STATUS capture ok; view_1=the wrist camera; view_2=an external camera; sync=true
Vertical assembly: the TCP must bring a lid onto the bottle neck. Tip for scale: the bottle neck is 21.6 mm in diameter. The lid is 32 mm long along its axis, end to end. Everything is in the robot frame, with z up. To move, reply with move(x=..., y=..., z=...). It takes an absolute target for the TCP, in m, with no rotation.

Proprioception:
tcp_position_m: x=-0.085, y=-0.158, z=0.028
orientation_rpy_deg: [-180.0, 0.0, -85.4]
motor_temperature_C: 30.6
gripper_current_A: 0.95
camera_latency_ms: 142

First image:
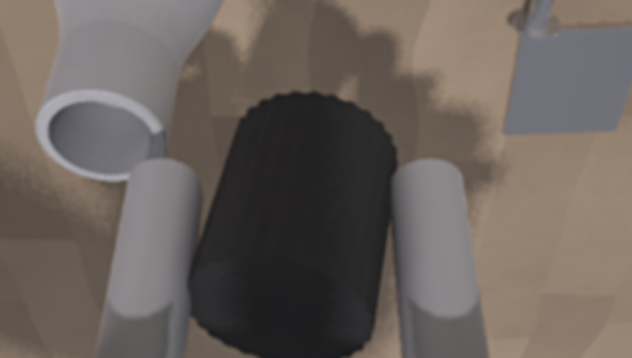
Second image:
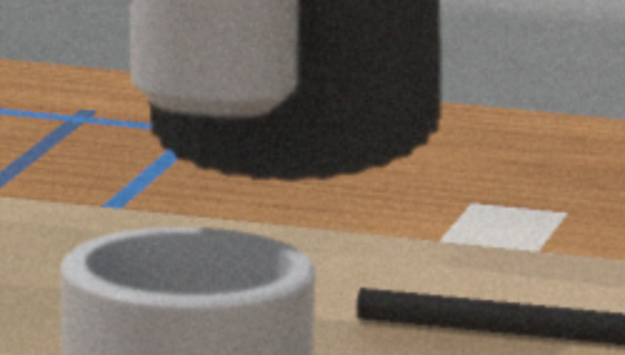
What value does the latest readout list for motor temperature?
30.6 C

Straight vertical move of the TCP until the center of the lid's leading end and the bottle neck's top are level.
move(x=-0.085, y=-0.158, z=0.025)

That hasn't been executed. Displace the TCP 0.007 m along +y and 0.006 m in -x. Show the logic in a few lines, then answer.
Now at x=-0.085, y=-0.158, z=0.028
Move by x=-0.006, y=0.007, z=0.000
x: -0.085 - 0.006 = -0.091
y: -0.158 + 0.007 = -0.151
z: 0.028 + 0.000 = 0.028
So: move(x=-0.091, y=-0.151, z=0.028)
